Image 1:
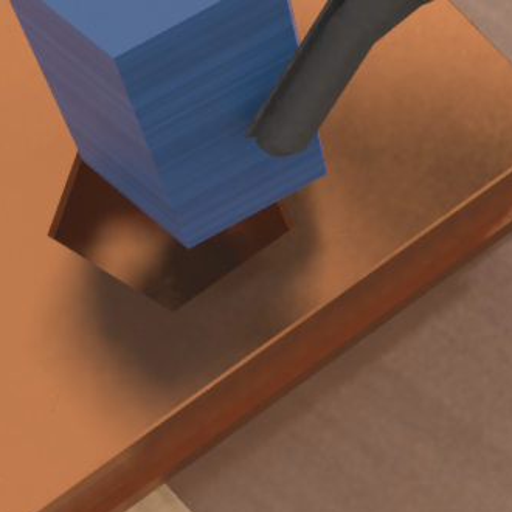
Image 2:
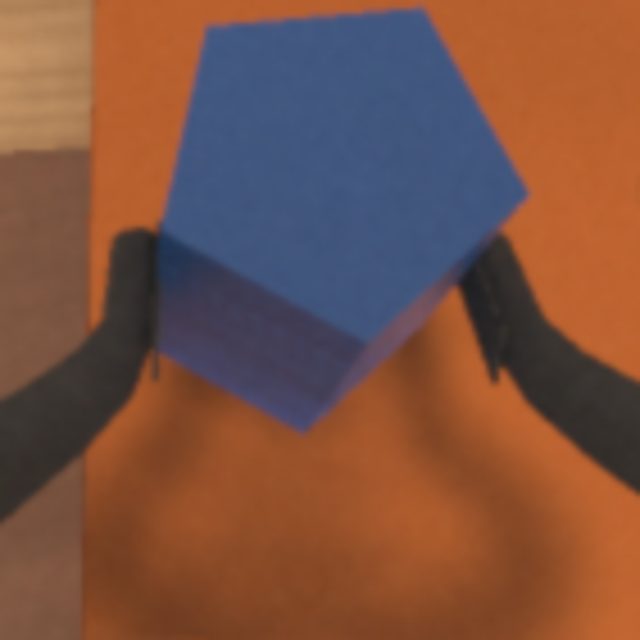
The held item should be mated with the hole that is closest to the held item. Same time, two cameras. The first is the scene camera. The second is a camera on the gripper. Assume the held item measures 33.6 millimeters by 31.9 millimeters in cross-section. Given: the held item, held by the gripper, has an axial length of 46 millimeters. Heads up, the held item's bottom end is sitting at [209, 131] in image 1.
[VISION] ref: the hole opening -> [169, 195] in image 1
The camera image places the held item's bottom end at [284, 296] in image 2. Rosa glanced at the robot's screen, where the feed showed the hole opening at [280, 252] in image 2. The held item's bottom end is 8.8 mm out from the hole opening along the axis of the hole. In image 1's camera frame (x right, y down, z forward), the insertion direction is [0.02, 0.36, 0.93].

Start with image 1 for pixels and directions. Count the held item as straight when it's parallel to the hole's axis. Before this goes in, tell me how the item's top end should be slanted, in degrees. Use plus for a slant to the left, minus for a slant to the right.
-9°

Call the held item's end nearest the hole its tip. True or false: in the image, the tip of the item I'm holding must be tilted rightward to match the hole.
False

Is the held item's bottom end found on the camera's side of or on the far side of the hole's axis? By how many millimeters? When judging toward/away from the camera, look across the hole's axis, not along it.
far side, 4.7 mm

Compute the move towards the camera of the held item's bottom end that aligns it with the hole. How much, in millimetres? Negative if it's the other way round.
4.7

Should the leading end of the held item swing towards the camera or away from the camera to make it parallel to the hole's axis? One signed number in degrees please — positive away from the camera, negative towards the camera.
0

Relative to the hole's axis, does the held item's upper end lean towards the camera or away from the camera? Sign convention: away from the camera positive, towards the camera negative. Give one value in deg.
0

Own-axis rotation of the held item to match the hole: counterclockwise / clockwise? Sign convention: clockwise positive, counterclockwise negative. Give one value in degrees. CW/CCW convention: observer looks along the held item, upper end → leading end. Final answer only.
-11

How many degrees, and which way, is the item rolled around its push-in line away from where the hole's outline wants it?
11° clockwise.
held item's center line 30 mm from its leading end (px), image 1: [167, 3]
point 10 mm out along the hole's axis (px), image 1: [167, 158]
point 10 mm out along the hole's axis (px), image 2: [280, 237]
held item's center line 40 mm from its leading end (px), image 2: [328, 179]
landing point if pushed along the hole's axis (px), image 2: [283, 306]
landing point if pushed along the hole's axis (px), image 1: [210, 164]
